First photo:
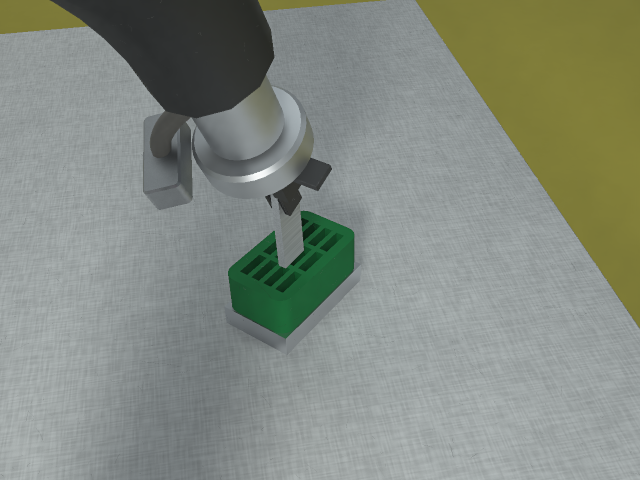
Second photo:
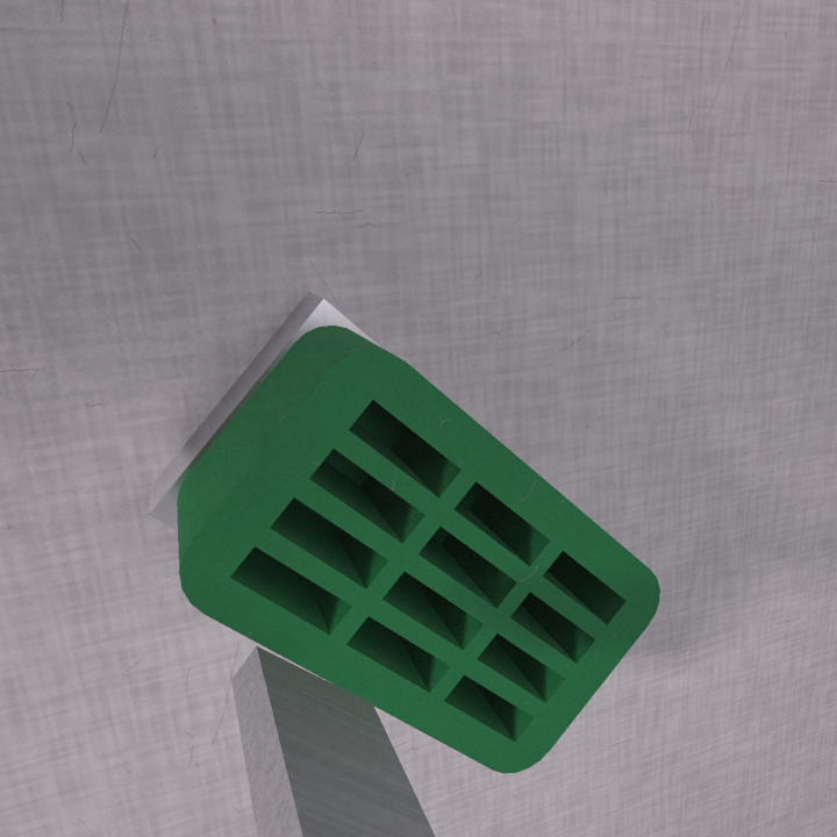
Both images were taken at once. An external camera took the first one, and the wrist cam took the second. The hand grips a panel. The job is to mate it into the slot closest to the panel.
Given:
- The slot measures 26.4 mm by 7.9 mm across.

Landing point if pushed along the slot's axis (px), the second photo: [280, 608]
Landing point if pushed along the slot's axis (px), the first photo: [293, 283]
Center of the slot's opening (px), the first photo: [288, 281]
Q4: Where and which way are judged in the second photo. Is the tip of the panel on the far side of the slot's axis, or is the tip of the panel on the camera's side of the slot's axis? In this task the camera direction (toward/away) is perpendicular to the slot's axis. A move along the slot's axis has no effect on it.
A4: Far side
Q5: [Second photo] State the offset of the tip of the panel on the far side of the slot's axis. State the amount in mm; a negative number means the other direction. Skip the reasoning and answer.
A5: 3
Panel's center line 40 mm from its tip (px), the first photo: [287, 218]
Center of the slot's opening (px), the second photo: [293, 592]
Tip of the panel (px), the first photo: [291, 258]
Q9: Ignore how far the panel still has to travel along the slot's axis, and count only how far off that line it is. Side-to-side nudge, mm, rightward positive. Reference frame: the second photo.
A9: 3 mm
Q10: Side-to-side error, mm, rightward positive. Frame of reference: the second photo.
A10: -3 mm
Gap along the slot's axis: 28 mm
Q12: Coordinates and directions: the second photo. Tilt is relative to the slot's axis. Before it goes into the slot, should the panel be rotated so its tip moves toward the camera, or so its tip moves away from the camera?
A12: It should be rotated so its tip moves toward the camera.
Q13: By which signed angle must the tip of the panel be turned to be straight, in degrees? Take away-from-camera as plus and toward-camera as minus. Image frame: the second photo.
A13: -1.9°
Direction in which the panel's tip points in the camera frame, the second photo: [-0.35, -0.21, 0.91]
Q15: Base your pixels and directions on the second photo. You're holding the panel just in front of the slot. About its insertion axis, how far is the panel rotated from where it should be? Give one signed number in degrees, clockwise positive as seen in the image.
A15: -1.9°
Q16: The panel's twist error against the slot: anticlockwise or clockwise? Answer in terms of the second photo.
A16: The twist error is anticlockwise.
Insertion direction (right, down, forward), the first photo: [0.02, 0.77, 0.64]
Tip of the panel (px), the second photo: [305, 691]
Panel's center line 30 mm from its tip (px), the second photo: [349, 824]
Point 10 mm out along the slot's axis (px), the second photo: [302, 617]
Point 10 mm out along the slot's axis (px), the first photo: [288, 272]
